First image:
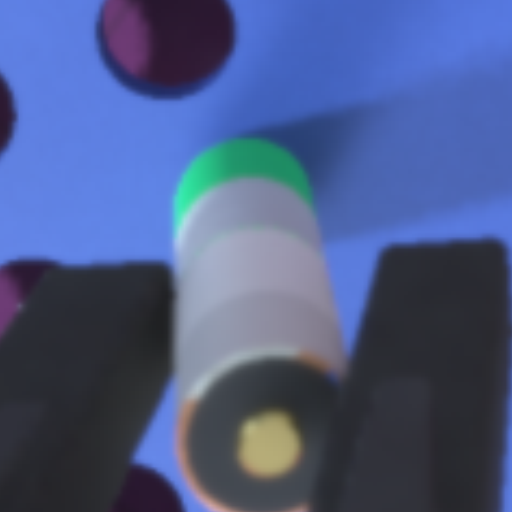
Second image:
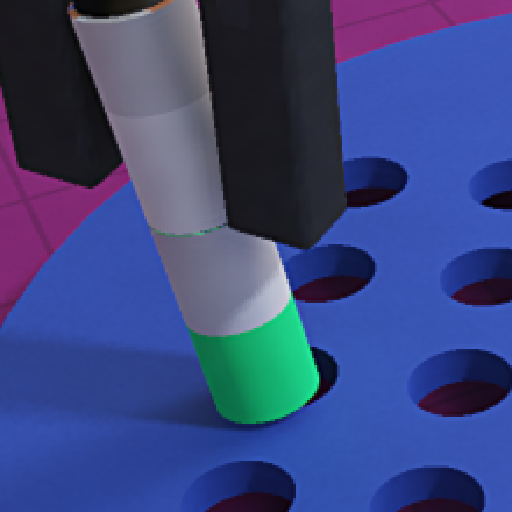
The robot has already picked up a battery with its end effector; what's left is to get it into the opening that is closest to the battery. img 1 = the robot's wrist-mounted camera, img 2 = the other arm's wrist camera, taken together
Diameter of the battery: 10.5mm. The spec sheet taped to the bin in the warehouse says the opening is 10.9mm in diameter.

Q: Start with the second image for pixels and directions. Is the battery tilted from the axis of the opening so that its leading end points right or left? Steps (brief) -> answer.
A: Leading end at (268, 393)
30 mm back along its center line: (177, 133)
If it were straight, that would be at (208, 135)
The difference has a component of 30.1 px left
At about 11.33 px/mm, that's 30.1 / 11.33 = 2.7 mm
Its rear end leans asin(2.7 / 30) = 5° that way, so its leading end points right
Answer: right
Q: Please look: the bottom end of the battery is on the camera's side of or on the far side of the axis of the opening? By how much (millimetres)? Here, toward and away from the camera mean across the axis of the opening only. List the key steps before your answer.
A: The second image: leading end at (268, 393), opening at (285, 377)
The first image: leading end at (243, 201), opening at (250, 240)
Let g be the gap along the axis, d the offset away from the second image's camera, and s the offset to the right in the second image
s ≈ -2.0 mm
In the second image it looks -1.2 mm out along the axis: 0.79 g + 0.61 d = -1.2
In the first image it looks -1.1 mm across the axis (right is positive): 0.81 d - 0.58 s = -1.1
Solving: g = 0.6 mm, d = -2.8 mm
Answer: 2.8 mm to the camera's side
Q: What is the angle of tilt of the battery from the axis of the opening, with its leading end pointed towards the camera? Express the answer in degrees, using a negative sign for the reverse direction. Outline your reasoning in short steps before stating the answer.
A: If it were straight, the battery would be seen about 52° from end-on
It's seen about 56° from end-on
Its rear end leans 56 - 52 = 4° away from the camera, so its leading end points towards the camera
Answer: 4
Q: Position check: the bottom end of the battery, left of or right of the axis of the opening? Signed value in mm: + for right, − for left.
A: -2.0
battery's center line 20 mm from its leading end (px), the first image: (253, 289)
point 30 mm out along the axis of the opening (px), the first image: (217, 401)
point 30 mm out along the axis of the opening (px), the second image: (228, 122)
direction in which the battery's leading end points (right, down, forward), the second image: [0.15, 0.78, 0.61]
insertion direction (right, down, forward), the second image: [0.05, 0.76, 0.65]
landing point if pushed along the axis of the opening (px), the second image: (269, 398)
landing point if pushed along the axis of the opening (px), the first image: (244, 198)
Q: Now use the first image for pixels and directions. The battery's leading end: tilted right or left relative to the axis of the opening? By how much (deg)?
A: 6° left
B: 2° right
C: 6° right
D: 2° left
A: A
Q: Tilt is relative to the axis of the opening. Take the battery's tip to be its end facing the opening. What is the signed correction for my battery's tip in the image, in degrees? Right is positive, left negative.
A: 6°
